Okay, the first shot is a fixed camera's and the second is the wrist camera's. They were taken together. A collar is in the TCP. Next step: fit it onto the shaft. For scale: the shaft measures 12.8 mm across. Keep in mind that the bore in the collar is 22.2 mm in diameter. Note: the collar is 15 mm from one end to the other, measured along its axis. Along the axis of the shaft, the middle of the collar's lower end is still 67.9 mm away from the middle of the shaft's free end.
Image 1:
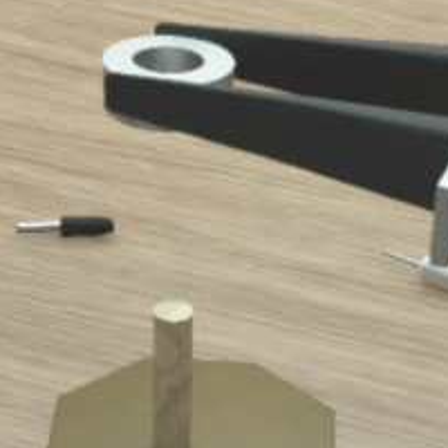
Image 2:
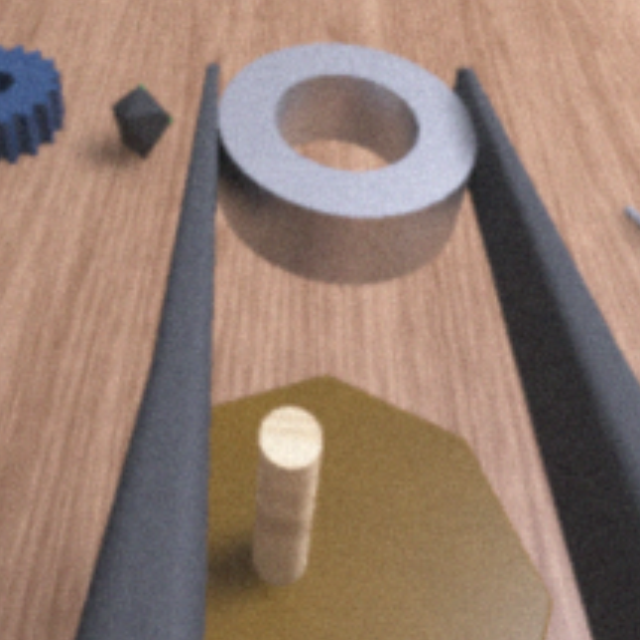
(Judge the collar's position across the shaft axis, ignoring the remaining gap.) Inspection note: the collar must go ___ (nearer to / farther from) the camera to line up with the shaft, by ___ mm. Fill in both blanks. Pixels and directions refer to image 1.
Nearer to, 5.1 mm

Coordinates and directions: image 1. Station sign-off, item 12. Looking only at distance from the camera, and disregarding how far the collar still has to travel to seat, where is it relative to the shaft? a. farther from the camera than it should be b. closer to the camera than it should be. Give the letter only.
a

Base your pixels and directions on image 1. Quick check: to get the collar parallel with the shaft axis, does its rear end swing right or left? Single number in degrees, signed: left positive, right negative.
0

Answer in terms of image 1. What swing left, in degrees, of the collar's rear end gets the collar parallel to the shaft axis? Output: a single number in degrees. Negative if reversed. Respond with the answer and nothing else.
0

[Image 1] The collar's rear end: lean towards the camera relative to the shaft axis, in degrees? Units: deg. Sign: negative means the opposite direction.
-2

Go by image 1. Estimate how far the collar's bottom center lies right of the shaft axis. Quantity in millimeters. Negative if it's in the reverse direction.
-2.3
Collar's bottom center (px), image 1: [167, 106]
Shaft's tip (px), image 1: [173, 310]
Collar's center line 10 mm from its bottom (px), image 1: [168, 74]
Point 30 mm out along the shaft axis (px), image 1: [174, 227]
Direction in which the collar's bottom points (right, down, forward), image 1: [-0.06, 0.79, 0.60]
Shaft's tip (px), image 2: [290, 436]
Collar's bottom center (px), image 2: [335, 187]
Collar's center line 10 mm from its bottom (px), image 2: [342, 141]
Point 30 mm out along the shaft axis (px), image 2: [299, 348]
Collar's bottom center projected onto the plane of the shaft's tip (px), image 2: [309, 418]
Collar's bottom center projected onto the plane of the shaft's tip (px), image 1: [166, 302]
